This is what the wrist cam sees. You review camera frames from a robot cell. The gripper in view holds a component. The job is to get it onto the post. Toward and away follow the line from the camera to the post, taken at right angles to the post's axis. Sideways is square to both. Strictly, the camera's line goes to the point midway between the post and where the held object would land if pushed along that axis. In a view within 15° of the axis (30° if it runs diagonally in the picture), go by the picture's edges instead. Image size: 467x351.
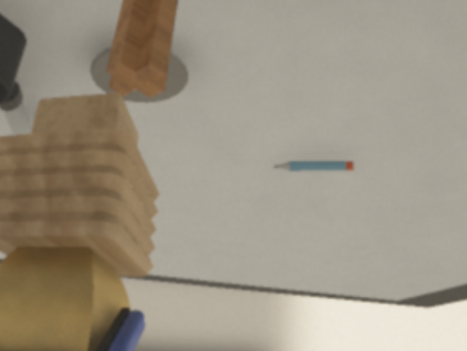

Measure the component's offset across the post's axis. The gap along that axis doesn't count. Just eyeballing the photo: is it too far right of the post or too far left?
It's too far left.
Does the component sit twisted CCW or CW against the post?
It sits twisted 35° CW.
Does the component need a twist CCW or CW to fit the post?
It needs a 35° twist CCW.
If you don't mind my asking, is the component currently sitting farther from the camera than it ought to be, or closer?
closer
